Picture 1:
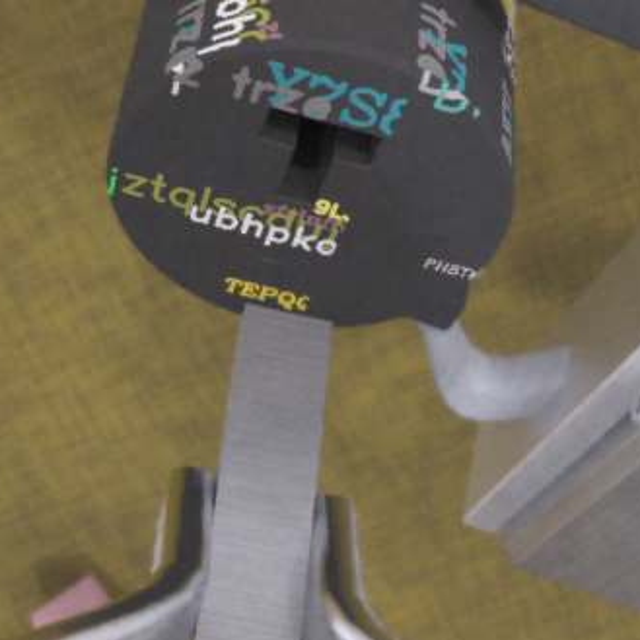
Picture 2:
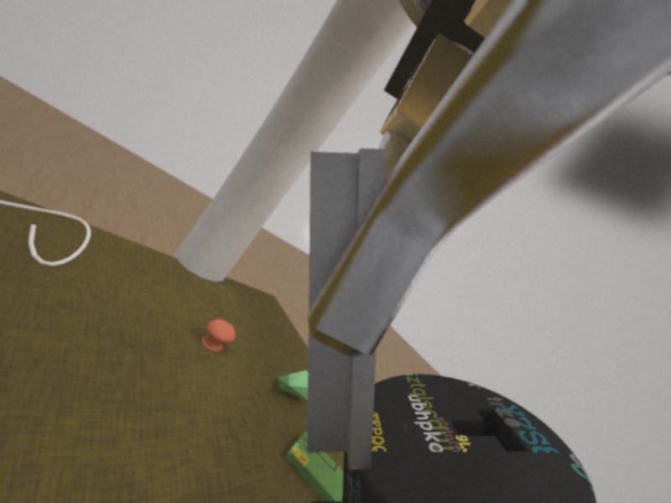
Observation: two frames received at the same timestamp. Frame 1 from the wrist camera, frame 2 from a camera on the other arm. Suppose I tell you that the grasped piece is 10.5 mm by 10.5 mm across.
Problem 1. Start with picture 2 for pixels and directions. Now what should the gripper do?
Turn the grasped piece 2° clockwise, as seen from its back end. Move the grasped piece 26 mm right and 14 mm away from the camera. Then push it straight in.
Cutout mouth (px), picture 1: (310, 164)
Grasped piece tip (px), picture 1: (279, 337)
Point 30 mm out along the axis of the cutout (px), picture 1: (277, 426)
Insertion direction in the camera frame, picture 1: [0.12, -0.87, 0.47]
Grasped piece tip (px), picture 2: (336, 444)
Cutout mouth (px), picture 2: (482, 427)
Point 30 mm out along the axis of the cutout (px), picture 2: (497, 279)
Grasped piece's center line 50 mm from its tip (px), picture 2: (344, 157)
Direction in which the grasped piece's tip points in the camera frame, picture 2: [-0.02, 0.99, 0.14]
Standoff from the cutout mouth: 0 mm
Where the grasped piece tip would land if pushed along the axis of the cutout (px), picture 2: (336, 444)
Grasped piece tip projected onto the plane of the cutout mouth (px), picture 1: (279, 336)
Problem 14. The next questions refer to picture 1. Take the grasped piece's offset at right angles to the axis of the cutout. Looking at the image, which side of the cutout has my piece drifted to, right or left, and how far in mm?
Left, 1 mm
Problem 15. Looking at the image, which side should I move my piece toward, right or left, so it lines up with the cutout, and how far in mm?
Right, 1 mm
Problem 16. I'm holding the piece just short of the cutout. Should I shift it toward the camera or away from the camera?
I should shift it toward the camera.
